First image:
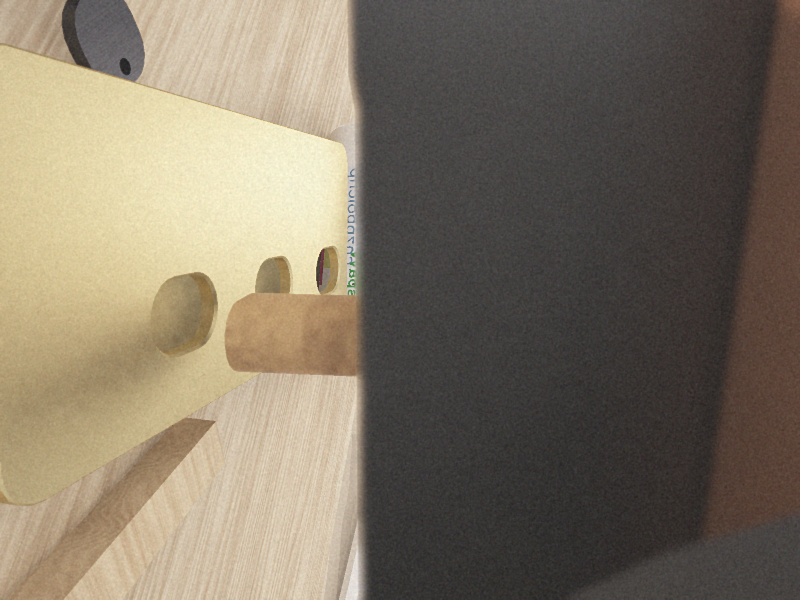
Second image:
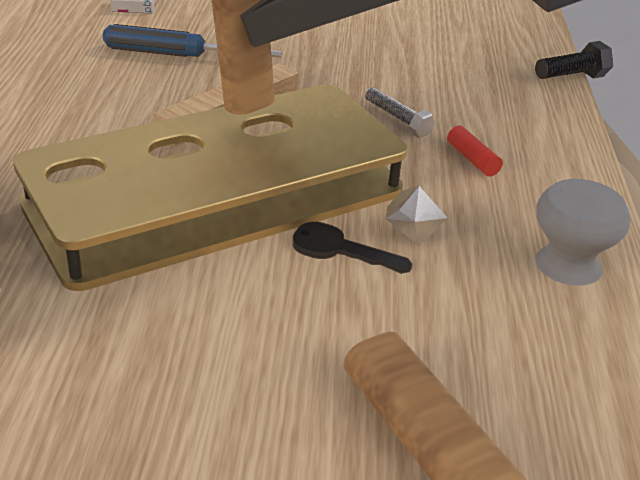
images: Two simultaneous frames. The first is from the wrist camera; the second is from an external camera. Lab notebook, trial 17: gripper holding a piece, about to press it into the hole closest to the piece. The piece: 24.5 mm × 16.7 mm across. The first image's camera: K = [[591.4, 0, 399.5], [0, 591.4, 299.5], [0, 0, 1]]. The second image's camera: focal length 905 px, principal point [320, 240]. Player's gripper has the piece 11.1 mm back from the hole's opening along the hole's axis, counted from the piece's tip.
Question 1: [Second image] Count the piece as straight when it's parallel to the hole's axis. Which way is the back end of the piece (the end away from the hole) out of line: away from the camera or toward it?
Toward it
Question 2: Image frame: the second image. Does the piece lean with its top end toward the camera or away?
toward
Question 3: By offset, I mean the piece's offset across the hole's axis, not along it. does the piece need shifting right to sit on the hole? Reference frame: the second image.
yes
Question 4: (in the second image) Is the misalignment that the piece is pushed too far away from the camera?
Yes
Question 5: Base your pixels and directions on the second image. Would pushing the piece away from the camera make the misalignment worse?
Yes
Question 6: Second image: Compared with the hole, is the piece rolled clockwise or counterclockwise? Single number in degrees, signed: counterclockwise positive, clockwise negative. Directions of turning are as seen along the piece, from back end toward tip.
4
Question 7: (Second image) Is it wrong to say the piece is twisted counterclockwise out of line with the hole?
No
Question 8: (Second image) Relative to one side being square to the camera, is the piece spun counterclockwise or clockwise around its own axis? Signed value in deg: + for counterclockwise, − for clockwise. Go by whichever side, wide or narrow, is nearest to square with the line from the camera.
27
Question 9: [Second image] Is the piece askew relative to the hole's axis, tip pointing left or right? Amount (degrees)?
5° right
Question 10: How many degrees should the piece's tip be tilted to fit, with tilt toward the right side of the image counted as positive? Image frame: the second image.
-5°
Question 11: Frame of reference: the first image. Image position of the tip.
[246, 330]
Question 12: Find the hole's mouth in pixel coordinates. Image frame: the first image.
[187, 313]
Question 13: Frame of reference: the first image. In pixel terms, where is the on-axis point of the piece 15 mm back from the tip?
[306, 332]
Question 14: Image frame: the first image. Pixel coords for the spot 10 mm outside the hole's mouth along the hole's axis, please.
[226, 316]
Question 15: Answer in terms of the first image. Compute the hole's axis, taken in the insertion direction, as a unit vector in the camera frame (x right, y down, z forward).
[-0.97, -0.05, 0.23]
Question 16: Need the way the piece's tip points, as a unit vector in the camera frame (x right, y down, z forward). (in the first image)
[-0.99, -0.02, 0.13]
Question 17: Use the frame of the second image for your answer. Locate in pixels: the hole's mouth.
[267, 124]
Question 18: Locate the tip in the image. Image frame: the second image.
[249, 102]
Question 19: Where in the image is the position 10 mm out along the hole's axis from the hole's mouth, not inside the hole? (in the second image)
[267, 105]
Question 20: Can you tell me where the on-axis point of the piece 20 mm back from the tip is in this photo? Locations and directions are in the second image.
[245, 63]
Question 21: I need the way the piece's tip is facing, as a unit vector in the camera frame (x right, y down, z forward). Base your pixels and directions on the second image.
[0.03, 0.76, 0.65]
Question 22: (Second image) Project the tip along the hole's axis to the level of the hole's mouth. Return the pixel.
[249, 122]
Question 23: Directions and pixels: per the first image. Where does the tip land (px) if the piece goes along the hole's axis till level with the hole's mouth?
[204, 327]
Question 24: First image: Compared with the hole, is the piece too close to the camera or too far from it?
Too far
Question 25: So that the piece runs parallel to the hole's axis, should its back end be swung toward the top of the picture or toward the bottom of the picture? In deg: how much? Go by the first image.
2° down
